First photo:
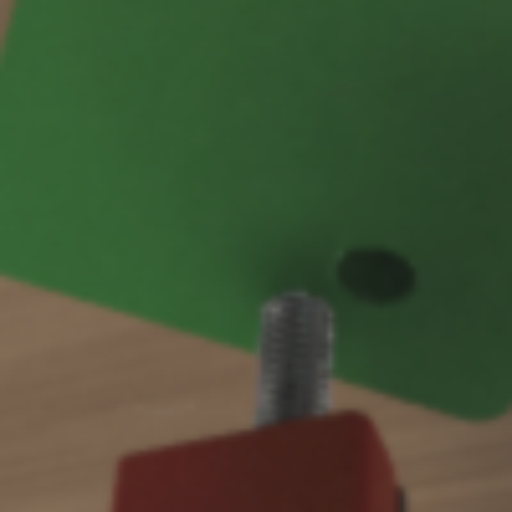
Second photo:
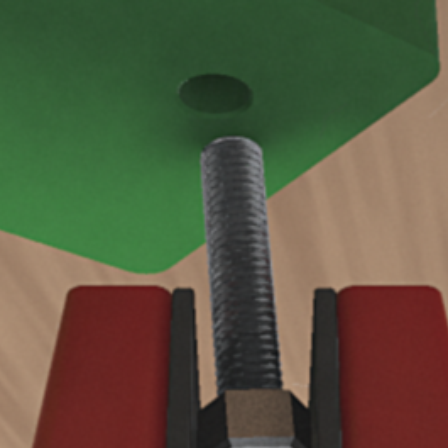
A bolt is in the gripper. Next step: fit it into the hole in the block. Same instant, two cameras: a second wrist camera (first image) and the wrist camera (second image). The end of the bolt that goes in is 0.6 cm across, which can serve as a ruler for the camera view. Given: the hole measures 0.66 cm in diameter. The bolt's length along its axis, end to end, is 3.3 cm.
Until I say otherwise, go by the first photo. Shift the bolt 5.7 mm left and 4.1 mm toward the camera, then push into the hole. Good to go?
Not yet. That move goes the wrong way. Swing the bolt's back end 6 degrees left, pivoting on its tip. Shift the bolt 5.7 mm right and 4.1 mm toward the camera. Then slide it straight in.
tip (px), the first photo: [297, 312]
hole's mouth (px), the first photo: [374, 277]
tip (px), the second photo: [230, 153]
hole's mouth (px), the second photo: [214, 97]
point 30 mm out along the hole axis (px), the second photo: [209, 397]
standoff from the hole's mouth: 1.8 mm
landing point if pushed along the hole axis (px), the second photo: [231, 137]
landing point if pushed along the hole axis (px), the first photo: [300, 295]
